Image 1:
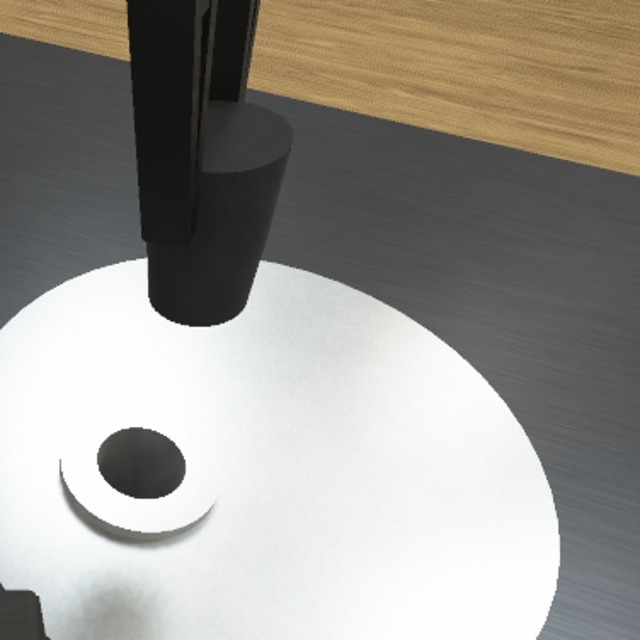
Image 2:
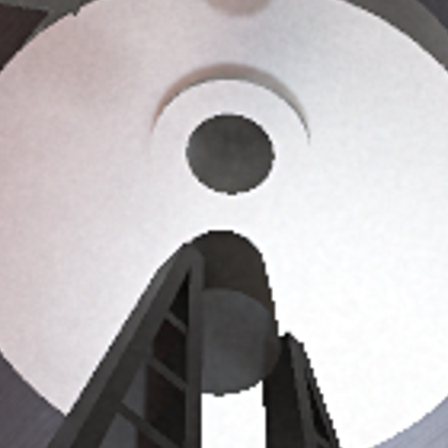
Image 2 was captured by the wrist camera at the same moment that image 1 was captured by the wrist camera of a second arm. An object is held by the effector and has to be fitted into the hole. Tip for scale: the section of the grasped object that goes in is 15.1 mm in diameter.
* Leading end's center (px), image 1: x=197, y=294
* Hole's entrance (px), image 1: x=141, y=462
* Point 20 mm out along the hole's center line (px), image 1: x=164, y=385
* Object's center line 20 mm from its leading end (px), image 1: x=216, y=155
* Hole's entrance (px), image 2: x=230, y=154
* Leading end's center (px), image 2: x=220, y=270
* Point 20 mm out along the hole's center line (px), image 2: x=217, y=207
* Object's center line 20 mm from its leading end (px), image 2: x=219, y=335
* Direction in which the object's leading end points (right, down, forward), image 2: [-0.02, -0.23, 0.97]
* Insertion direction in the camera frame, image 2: [0.08, -0.32, 0.94]
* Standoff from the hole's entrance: 35.1 mm
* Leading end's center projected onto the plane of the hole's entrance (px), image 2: x=242, y=168
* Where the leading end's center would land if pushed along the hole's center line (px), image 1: x=149, y=448

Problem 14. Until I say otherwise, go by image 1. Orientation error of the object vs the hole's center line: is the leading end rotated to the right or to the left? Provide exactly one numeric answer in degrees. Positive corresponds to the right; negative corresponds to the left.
7.6

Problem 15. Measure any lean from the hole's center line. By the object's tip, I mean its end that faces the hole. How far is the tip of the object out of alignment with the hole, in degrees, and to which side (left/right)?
7.6 degrees, right

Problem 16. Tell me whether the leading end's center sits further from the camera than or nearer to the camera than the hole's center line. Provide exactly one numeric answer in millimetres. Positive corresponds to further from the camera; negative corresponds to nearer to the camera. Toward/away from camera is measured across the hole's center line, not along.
3.3
